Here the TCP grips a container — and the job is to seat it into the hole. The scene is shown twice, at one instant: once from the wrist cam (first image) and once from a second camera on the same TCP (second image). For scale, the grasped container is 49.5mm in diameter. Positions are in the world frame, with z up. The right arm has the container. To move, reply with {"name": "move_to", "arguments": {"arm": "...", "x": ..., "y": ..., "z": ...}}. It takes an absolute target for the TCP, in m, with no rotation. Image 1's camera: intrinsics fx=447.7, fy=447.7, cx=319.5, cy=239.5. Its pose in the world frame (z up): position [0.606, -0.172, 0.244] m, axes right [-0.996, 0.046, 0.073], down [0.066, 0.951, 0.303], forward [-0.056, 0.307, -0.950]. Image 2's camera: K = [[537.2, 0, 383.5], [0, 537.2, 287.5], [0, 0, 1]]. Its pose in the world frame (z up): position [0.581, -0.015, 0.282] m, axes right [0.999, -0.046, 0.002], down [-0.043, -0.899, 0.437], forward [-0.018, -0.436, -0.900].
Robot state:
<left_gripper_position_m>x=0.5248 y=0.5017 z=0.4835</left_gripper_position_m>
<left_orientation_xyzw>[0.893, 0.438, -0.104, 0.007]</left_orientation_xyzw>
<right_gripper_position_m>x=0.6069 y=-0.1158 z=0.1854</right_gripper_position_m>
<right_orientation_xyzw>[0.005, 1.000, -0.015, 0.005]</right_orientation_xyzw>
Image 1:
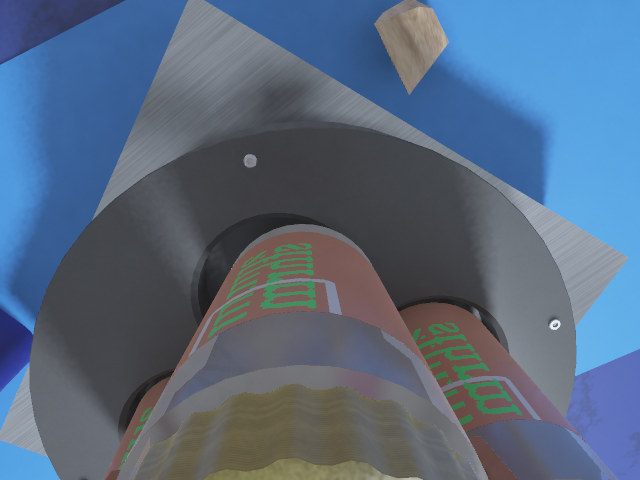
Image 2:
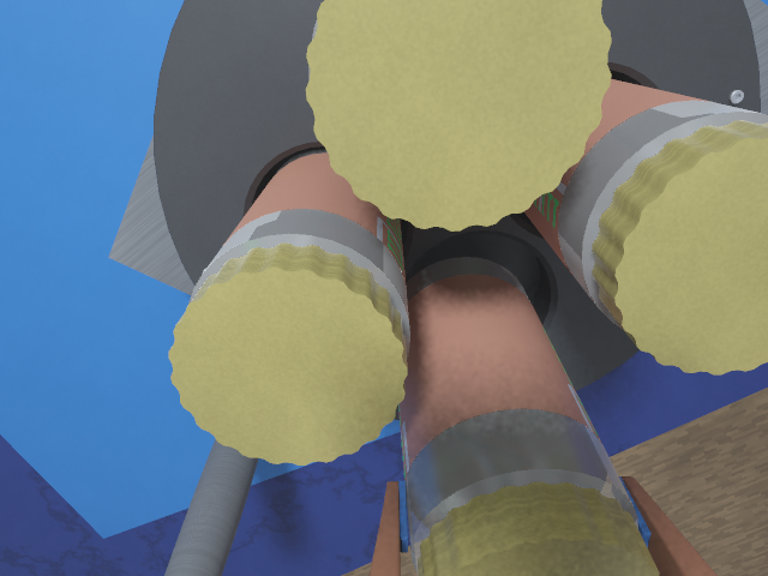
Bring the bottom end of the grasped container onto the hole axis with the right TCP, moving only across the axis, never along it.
{"name": "move_to", "arguments": {"arm": "right", "x": 0.6146, "y": -0.1145, "z": 0.1854}}

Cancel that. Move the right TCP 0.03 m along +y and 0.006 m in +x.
{"name": "move_to", "arguments": {"arm": "right", "x": 0.6129, "y": -0.0858, "z": 0.1854}}
